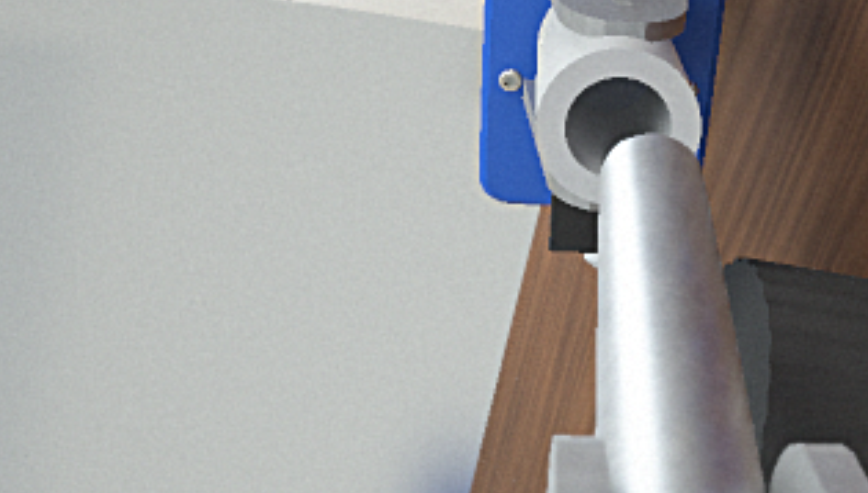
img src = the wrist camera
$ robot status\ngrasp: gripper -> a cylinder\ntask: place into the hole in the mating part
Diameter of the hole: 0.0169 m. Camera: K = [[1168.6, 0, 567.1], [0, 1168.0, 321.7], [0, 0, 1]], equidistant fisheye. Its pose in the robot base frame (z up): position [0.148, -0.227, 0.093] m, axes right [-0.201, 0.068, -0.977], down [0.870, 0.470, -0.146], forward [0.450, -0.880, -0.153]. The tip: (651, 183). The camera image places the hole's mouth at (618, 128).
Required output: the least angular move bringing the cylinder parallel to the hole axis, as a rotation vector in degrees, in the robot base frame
[-2, 0, 2]

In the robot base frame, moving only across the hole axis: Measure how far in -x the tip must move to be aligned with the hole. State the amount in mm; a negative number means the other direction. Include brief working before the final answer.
Move right ≈ -3.0 mm, along [-0.41, 0.05, -0.91]
Move away from the camera ≈ 1.0 mm, along [0.91, 0.02, -0.41]
x: -3.0 × -0.41 + 1.0 × 0.91 = 2.1 mm
Final answer: -2.1

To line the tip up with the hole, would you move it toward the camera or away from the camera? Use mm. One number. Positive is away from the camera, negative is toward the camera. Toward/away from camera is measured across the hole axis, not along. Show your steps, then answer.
Tip at (651, 183), hole at (618, 128)
Gap along the axis ≈ 28.6 mm
Pushed straight in, it lands at (636, 118)
Its miss has a component of 6.0 px toward the camera
Scale that way ≈ 6.04 px/mm
Offset = 6.0 / 6.04 = 1.0 mm
Final answer: 1.0

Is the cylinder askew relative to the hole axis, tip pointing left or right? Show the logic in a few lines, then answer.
Tip at (651, 183)
50 mm back along its center line: (669, 379)
If it were straight, that would be at (694, 369)
The difference has a component of 26.0 px left
At about 10.43 px/mm, that's 26.0 / 10.43 = 2.5 mm
Its tail end leans asin(2.5 / 50) = 3° that way, so its tip points right
Final answer: right

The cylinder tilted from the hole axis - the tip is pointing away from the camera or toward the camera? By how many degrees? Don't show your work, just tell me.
toward, 1 deg

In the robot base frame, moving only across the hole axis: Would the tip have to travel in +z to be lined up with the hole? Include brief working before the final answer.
Move right ≈ -3.0 mm, along [-0.41, 0.05, -0.91]
Move away from the camera ≈ 1.0 mm, along [0.91, 0.02, -0.41]
z: -3.0 × -0.91 + 1.0 × -0.41 = 2.3 mm
Final answer: yes

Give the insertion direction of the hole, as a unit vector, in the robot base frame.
[0.00, -1.00, -0.05]
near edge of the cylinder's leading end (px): (641, 134)
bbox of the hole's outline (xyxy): [564, 77, 672, 178]
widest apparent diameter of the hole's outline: 108 px
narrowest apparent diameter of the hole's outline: 101 px
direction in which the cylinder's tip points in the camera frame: [0.03, -0.48, 0.88]
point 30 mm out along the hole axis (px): (631, 198)
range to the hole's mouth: 18.4 cm
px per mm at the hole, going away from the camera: 6.0
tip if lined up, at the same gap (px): (630, 194)
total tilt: 3 deg
